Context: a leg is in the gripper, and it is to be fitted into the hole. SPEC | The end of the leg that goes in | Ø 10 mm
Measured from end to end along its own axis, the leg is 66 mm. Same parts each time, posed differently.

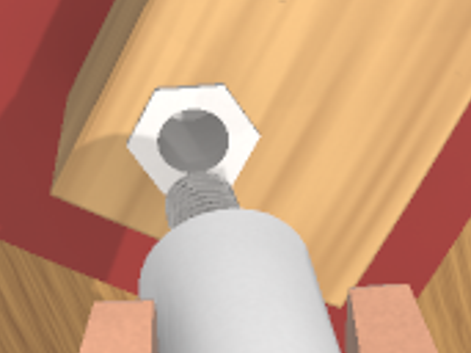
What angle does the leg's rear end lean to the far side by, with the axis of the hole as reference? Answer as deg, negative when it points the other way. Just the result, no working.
2
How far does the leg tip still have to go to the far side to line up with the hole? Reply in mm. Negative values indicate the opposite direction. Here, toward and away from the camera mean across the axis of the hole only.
-2
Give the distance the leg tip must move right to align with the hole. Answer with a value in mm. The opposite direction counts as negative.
0

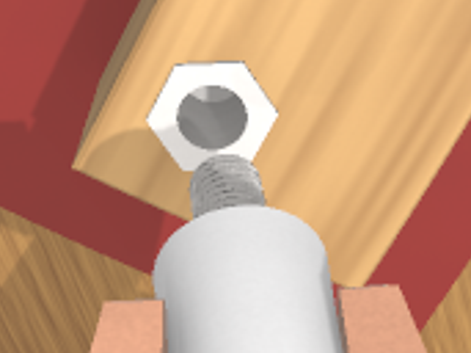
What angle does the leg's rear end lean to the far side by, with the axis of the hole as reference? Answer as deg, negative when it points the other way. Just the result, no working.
8
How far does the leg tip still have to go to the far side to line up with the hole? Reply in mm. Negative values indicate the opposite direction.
-2
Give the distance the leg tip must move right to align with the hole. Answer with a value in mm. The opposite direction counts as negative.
-2

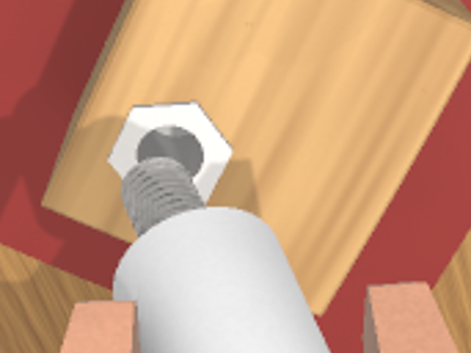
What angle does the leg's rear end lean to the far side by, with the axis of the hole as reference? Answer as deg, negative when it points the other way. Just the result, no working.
6
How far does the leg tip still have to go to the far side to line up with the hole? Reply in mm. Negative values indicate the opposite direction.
7
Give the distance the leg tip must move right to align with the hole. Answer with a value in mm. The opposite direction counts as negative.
2

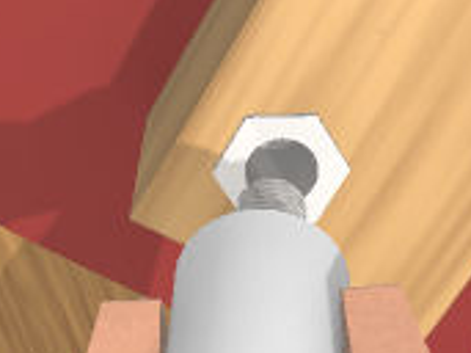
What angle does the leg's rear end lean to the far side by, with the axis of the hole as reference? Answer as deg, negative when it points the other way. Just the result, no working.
-1
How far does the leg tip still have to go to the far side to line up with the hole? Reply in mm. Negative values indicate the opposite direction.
-1
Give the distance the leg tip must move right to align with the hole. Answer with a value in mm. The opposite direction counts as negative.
2

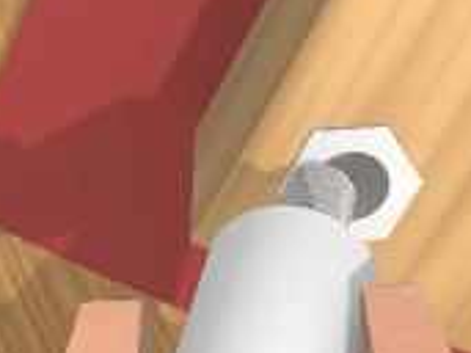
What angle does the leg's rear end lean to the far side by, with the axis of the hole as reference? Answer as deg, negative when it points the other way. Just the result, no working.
1
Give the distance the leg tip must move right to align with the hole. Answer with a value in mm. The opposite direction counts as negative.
4

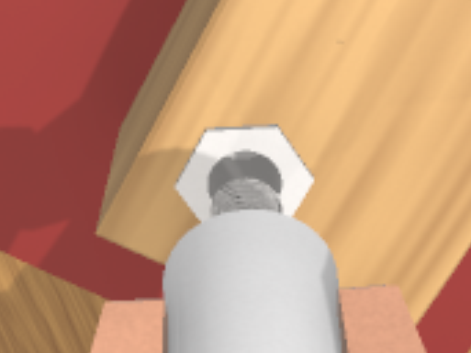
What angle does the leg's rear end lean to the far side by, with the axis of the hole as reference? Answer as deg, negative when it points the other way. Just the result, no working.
0
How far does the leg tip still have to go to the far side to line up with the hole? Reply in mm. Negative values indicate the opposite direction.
0
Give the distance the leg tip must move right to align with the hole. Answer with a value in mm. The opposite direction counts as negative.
0

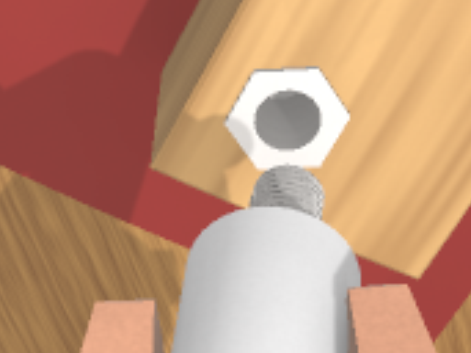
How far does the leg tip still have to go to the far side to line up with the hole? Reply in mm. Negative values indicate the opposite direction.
1
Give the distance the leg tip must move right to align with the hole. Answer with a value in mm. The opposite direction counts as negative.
1

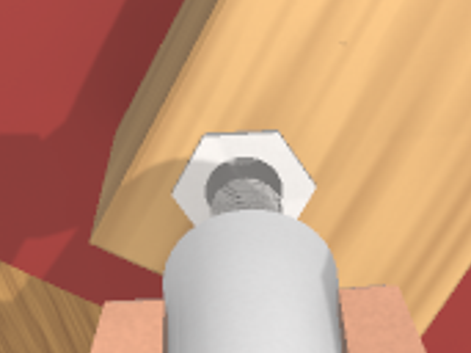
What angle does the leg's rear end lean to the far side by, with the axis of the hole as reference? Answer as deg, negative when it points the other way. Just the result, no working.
0
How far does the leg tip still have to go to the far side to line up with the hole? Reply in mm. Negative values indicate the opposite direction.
-1
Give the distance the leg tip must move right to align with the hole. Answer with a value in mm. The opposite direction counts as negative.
0
